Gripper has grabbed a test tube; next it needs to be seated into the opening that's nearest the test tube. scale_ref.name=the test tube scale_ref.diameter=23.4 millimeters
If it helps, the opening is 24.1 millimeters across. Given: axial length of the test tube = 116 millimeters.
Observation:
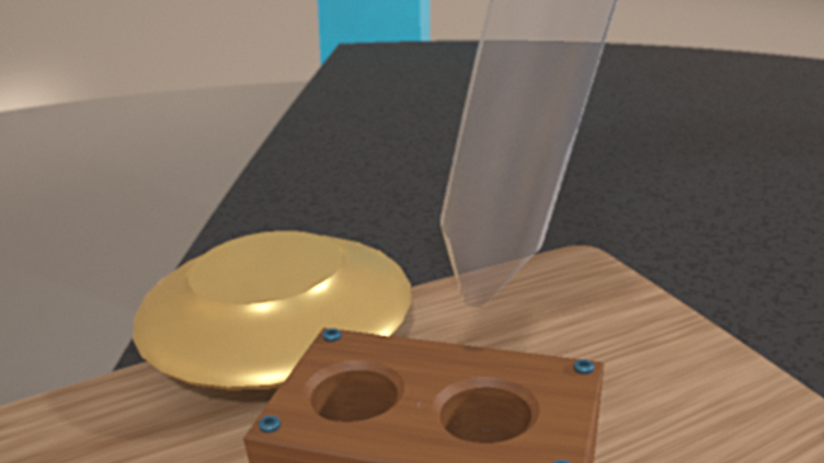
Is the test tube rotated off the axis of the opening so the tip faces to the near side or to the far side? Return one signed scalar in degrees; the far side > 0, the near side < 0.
9.8
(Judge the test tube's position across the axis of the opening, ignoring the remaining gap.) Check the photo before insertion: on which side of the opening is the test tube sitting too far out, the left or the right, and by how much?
The left, 2.7 mm
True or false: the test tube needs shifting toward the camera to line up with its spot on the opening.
True
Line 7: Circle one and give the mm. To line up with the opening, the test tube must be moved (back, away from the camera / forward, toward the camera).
Forward, toward the camera, 2.8 mm
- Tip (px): (474,299)
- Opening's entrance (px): (485,408)
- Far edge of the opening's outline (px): (485,381)
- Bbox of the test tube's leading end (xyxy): [462, 292, 485, 307]
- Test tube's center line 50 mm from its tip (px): (521,115)
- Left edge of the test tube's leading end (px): (462,298)
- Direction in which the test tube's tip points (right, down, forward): [-0.24, 0.73, 0.65]
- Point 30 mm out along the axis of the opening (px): (485,308)
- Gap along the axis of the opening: 0.0309 m
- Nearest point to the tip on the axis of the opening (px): (485,305)
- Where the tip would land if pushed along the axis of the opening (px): (475,401)
